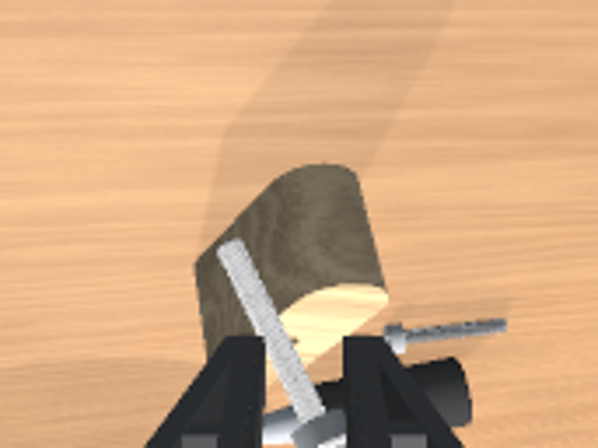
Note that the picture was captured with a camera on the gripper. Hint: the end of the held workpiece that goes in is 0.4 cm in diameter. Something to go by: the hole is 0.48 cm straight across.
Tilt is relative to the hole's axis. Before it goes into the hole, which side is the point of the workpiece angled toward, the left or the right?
It's angled toward the left.

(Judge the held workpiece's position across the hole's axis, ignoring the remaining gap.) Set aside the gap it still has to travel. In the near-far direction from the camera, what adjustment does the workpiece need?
Move it farther from the camera.
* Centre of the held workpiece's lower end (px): (229, 245)
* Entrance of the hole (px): (286, 342)
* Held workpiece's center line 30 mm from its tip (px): (322, 435)
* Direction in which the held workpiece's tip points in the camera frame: [-0.44, -0.81, 0.40]

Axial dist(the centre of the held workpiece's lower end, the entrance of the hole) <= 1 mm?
Yes
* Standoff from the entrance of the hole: 0.6 mm
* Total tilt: 16 degrees
